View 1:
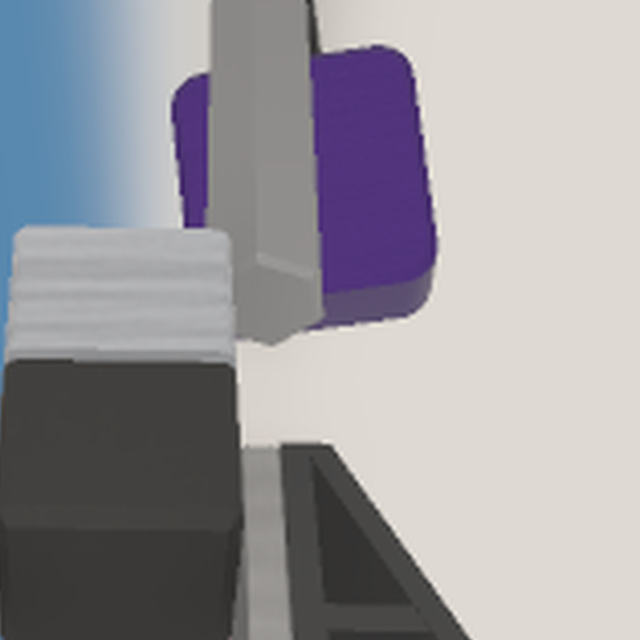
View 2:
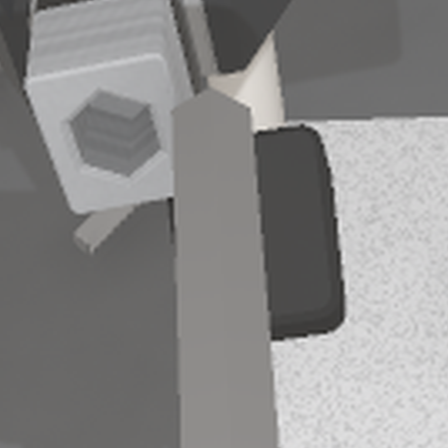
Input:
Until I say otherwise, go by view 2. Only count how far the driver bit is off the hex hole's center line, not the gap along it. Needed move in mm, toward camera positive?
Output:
-3 mm
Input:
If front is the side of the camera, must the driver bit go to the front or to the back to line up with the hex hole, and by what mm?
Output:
To the back, 3 mm.
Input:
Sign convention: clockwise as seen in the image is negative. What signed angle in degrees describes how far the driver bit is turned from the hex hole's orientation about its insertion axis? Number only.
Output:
-12
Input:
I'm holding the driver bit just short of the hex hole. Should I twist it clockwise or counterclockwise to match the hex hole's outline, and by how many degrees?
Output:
Counterclockwise, 12 degrees.
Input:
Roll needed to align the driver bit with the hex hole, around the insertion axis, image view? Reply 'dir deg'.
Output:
ccw 12
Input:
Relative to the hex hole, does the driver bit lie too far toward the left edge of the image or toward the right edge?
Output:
It lies too far toward the right edge.
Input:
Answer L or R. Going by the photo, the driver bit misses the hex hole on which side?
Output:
R
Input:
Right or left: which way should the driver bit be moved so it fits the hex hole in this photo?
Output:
left
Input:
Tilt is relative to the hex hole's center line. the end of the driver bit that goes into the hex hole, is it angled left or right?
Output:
left
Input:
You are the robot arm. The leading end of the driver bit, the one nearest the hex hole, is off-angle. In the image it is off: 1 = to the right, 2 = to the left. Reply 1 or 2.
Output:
2
